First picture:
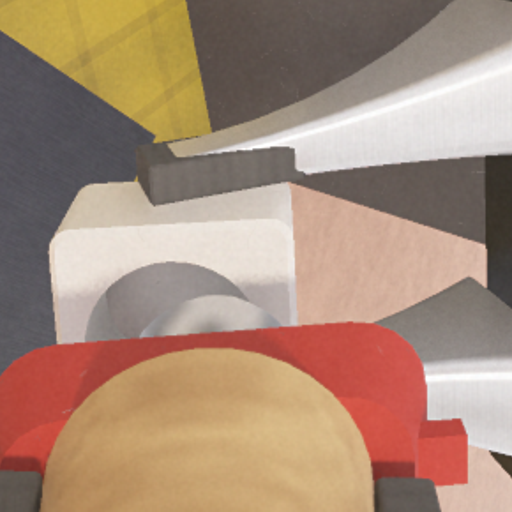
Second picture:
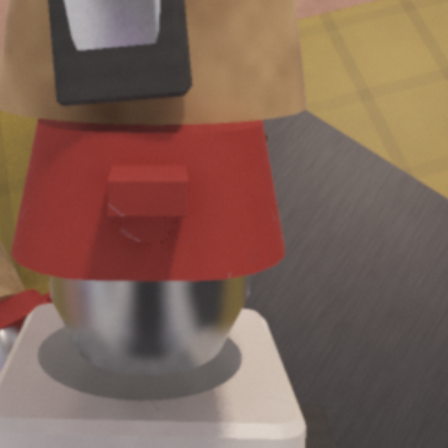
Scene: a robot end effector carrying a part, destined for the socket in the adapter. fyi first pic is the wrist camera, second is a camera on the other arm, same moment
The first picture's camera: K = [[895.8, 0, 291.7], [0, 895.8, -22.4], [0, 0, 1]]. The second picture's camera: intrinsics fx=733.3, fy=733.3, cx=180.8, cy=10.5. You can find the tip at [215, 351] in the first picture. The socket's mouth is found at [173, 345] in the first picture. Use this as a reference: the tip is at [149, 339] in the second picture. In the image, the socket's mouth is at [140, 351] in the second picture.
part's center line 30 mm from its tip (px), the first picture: [209, 495]
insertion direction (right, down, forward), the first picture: [-0.02, -0.14, 0.99]
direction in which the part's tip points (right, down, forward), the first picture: [-0.06, -0.17, 0.98]
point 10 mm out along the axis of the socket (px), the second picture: [143, 277]
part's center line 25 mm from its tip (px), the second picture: [151, 145]
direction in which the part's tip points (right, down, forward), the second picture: [-0.01, 1.00, -0.01]
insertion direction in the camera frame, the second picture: [-0.04, 1.00, -0.04]
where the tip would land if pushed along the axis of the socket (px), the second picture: [148, 373]
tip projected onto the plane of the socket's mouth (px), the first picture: [216, 335]
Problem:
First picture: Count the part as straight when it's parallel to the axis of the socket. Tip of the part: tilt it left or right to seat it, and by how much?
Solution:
Right by 2°
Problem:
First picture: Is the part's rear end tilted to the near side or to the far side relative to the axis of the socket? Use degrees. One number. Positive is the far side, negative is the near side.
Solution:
1
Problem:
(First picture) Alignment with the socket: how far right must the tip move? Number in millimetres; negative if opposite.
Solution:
-6.5
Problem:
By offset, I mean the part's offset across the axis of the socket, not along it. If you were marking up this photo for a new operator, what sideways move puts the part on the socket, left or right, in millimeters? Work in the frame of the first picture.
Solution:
Left, 6.5 mm
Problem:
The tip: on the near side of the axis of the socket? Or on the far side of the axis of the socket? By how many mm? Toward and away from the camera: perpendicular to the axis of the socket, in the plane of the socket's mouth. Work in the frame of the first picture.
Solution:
near side, 2.5 mm
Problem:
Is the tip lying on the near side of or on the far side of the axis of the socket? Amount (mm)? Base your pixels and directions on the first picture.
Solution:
near side, 2.5 mm
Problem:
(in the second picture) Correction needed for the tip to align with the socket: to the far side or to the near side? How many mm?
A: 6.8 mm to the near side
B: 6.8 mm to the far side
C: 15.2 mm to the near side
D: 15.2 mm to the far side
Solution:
B
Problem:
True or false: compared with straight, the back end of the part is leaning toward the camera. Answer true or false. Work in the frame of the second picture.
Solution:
true
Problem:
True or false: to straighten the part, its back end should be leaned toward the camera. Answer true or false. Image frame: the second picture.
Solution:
false
